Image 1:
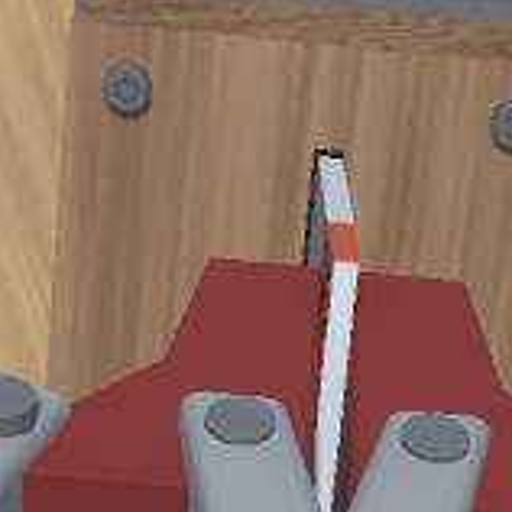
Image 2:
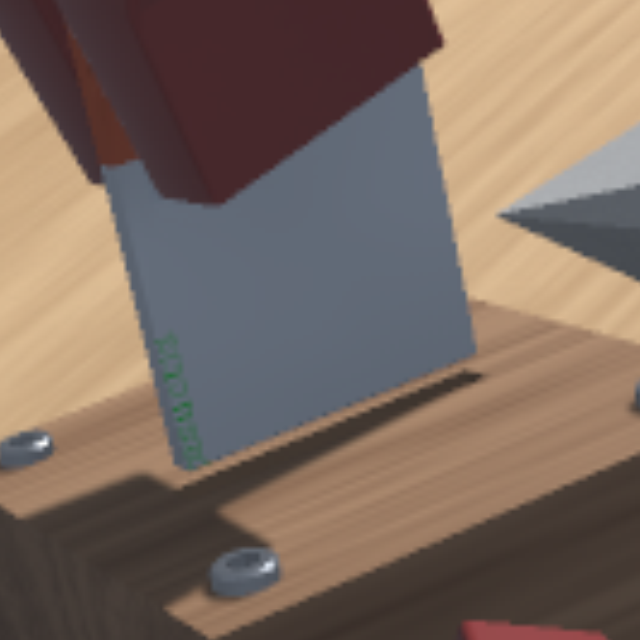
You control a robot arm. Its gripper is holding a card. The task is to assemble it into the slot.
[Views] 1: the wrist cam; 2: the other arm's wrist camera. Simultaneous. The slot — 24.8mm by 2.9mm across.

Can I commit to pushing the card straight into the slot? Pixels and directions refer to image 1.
Yes. It's lined up and straight, so push it straight in.
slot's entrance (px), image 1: (315, 279)
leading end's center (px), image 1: (316, 283)
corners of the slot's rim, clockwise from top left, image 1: (313, 148), (345, 151), (317, 404), (287, 401)
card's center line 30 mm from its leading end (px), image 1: (328, 405)
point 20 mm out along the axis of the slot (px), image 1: (324, 353)
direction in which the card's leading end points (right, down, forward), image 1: [-0.07, -0.26, 0.96]
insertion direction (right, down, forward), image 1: [-0.07, -0.26, 0.96]
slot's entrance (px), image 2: (332, 432)
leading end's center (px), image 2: (328, 410)
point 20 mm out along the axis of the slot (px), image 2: (272, 160)
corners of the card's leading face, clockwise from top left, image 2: (174, 466), (461, 350), (477, 355), (188, 473)
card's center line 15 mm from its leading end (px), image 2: (284, 206)
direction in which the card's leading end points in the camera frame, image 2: [0.25, 0.91, 0.34]
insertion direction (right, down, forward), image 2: [0.25, 0.91, 0.34]
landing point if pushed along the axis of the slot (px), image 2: (333, 432)
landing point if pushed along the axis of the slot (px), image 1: (316, 277)
